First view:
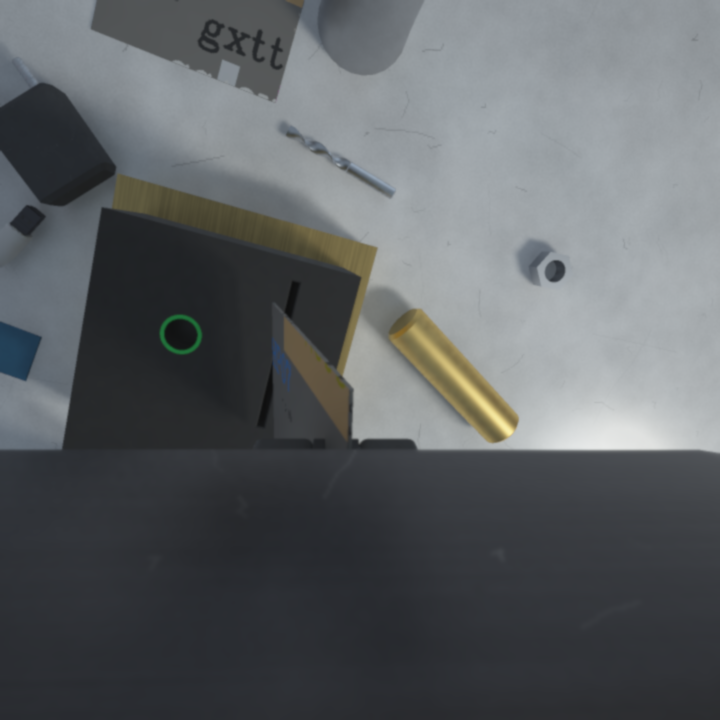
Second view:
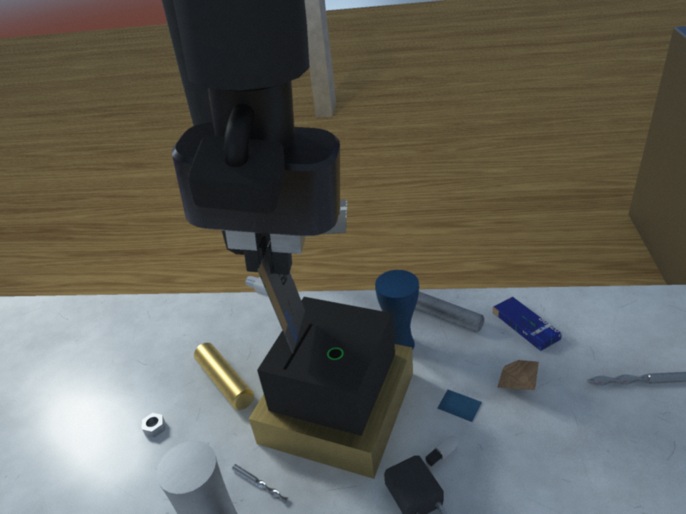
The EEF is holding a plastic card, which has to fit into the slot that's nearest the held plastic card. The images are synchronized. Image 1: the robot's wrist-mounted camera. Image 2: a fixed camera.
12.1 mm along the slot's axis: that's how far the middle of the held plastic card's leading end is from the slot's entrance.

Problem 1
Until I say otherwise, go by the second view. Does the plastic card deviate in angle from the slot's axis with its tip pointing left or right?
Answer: Right

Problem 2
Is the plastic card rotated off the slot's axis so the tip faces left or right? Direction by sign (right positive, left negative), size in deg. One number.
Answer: 8

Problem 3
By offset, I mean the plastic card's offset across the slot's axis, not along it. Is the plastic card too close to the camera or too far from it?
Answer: Too far

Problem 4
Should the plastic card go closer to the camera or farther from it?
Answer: Closer

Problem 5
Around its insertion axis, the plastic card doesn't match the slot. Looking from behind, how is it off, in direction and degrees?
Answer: Counter-clockwise by 14°

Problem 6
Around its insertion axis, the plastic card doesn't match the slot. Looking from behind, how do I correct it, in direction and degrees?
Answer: Clockwise by 14°

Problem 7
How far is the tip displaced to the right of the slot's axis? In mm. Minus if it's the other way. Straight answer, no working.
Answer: 2.8

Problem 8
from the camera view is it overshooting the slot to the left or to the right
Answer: to the right

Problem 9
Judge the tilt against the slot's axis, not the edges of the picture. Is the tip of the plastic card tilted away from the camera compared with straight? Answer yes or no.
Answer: no

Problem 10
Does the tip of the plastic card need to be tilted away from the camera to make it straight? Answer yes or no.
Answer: yes
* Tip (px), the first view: [274, 380]
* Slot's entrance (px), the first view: [277, 356]
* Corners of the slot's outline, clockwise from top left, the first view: [291, 280], [299, 282], [264, 427], [256, 426]
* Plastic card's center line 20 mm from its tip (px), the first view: [284, 400]
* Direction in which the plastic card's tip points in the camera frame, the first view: [-0.31, -0.28, 0.91]
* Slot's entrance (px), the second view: [298, 345]
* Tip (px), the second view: [299, 331]
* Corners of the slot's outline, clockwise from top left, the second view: [310, 323], [312, 324], [286, 369], [283, 368]
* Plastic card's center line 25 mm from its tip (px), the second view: [290, 309]
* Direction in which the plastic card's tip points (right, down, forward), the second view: [0.26, 0.80, 0.53]
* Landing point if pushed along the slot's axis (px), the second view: [301, 341]
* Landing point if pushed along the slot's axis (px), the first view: [274, 371]

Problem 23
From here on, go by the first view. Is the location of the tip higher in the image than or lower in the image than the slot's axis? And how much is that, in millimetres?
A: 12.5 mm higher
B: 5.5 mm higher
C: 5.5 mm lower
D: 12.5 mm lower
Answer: C
